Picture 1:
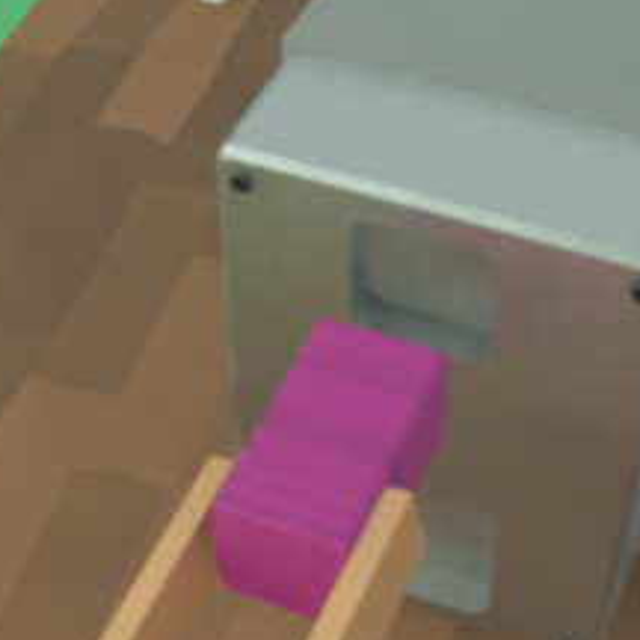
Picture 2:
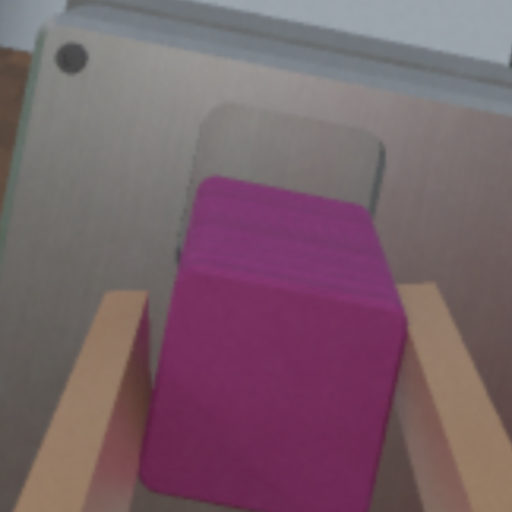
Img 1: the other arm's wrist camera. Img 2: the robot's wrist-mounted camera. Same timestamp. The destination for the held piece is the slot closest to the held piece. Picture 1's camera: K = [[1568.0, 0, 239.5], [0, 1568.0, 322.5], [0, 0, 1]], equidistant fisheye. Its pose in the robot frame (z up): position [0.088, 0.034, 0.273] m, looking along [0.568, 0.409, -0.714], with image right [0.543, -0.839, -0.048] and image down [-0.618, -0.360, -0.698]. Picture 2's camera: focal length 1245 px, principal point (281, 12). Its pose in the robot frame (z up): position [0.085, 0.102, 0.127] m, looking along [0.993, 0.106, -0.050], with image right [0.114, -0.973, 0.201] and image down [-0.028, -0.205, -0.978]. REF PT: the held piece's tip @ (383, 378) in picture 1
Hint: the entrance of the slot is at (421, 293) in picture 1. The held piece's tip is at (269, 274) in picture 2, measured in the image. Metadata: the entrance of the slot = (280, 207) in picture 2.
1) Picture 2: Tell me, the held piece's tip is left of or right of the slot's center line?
Left
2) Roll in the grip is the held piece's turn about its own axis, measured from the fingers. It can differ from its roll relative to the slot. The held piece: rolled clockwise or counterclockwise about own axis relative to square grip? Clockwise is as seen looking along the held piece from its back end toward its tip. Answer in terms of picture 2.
Clockwise
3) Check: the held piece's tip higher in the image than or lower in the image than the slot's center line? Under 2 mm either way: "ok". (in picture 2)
Lower
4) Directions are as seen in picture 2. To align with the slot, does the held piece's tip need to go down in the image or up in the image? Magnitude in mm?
Up, 5.1 mm
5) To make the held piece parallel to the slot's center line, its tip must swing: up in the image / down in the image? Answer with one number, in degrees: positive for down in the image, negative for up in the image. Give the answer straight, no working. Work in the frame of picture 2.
1
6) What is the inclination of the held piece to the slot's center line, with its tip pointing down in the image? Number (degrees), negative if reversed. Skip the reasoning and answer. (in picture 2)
-1
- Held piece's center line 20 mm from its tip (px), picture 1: (335, 469)
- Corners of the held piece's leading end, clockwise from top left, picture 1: (322, 315), (446, 352), (441, 437), (324, 401)
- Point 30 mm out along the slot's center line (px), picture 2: (285, 264)
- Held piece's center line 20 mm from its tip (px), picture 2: (271, 327)
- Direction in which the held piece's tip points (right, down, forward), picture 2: [-0.01, -0.08, 1.00]
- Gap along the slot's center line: 15.2 mm
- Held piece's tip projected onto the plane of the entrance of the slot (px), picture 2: (268, 244)
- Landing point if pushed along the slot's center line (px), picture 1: (416, 315)
